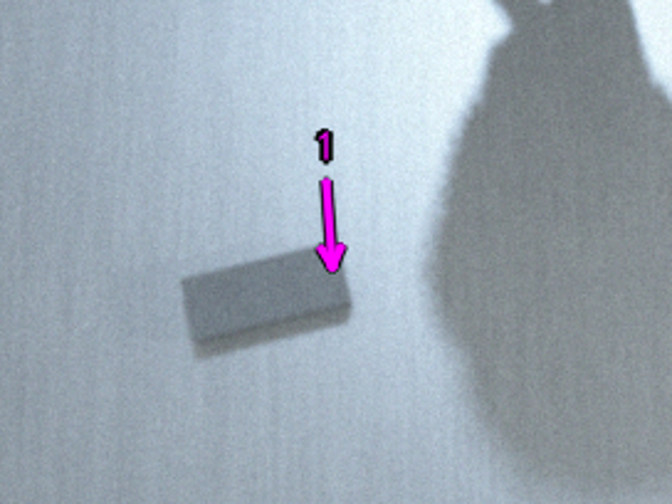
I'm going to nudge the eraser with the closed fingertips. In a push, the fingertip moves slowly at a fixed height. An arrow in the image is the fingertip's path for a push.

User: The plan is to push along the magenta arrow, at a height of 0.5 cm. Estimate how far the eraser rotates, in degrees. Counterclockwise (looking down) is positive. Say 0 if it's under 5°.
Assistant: -24
